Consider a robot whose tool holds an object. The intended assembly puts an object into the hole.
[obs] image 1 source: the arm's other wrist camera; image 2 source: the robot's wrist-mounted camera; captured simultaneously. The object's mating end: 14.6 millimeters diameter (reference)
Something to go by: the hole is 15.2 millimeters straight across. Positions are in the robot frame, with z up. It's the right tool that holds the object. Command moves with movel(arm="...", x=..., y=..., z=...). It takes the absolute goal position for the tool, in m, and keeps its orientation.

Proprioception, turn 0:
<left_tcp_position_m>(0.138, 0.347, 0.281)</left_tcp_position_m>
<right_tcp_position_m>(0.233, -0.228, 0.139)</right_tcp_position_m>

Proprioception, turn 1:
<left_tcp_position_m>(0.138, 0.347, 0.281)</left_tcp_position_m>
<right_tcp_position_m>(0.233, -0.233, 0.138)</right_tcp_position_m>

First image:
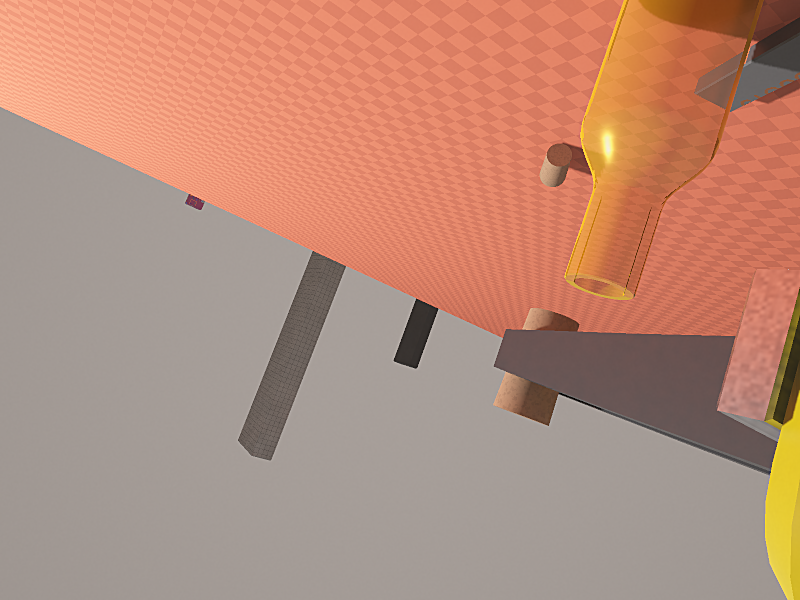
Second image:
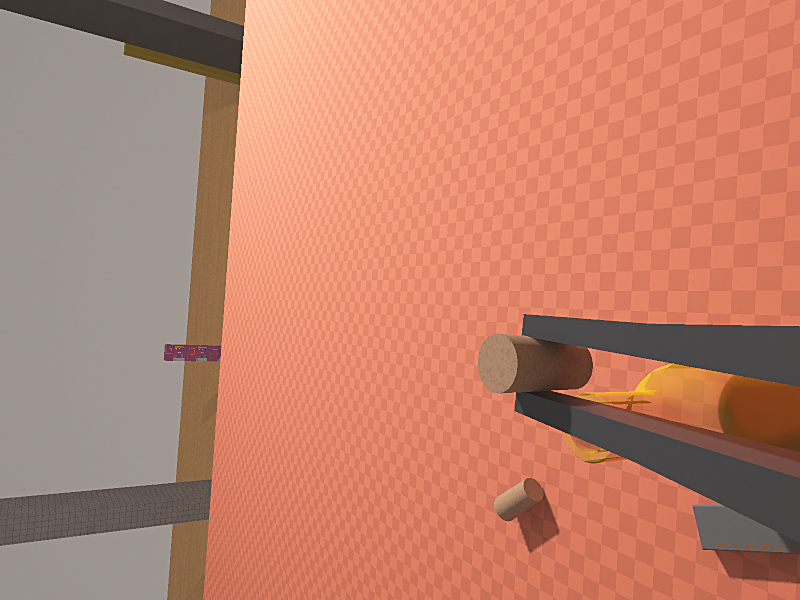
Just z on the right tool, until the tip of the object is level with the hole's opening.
movel(arm="right", x=0.233, y=-0.233, z=0.122)
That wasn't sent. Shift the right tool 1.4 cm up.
movel(arm="right", x=0.233, y=-0.233, z=0.152)
